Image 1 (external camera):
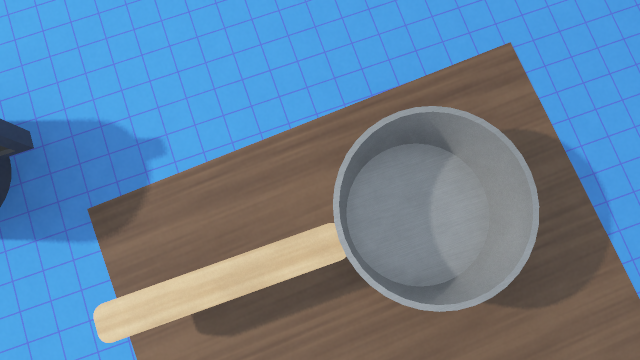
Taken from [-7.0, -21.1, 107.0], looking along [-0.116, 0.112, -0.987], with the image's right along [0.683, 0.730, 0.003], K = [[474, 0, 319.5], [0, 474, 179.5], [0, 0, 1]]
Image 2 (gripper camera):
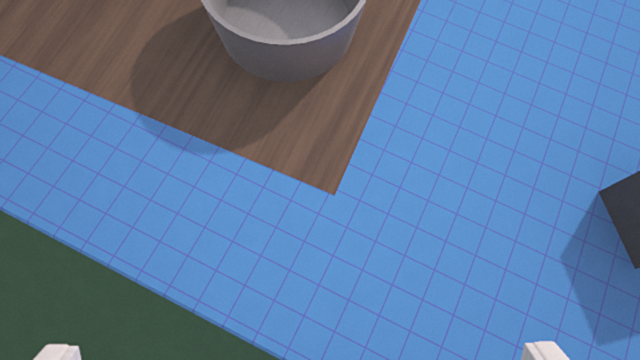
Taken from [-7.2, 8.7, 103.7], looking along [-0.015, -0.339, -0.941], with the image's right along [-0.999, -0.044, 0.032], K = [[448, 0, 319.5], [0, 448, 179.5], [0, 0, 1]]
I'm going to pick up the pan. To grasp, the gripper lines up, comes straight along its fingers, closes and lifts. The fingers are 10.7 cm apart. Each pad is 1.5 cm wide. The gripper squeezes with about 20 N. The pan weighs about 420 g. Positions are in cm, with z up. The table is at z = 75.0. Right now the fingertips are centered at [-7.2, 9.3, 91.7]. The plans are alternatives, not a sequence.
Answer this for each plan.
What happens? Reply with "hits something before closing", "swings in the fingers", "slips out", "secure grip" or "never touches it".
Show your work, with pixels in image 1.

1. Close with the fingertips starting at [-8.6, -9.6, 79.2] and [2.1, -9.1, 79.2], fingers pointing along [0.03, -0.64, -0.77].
Open fingertips: [438, 106] and [574, 229]
Their height above the table: 4.2 cm
Way in: clear.
The fingers overlap it by 1.5 cm from their tips.
They meet a corner or a slope.
That's too steep for friction to hold.
Answer: slips out

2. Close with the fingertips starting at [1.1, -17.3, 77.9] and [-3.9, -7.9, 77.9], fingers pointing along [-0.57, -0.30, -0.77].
Open fingertips: [458, 313] and [504, 147]
Their height above the table: 2.9 cm
Way in: clear.
The fingers overlap it by 3.3 cm from their tips.
They meet a corner or a slope.
That's too steep for friction to hold.
Answer: slips out
